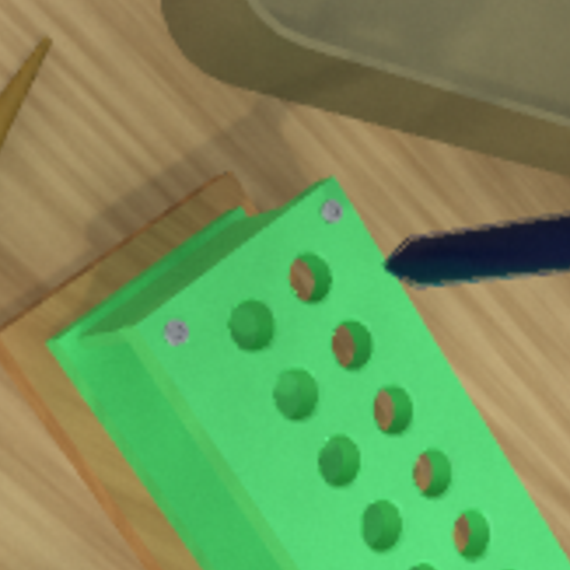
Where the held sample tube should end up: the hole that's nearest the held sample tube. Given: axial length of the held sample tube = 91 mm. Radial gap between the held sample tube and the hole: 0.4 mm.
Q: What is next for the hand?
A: Swing the held sample tube's rear end 3° toward the top of the picture and 3° to the near side, pivoting on its tip. Shift the held sample tube 0.0007 m toward the top of the picture and 0.0043 m to the far side. Then slide it straight in.
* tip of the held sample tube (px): (387, 265)
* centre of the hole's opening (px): (312, 277)
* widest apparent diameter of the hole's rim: 49 px
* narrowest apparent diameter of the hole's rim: 42 px
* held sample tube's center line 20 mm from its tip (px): (463, 256)
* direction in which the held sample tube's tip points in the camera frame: [-0.63, 0.11, 0.77]
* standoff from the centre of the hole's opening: 0.0322 m
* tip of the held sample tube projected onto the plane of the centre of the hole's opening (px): (295, 284)
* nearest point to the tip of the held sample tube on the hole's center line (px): (406, 258)
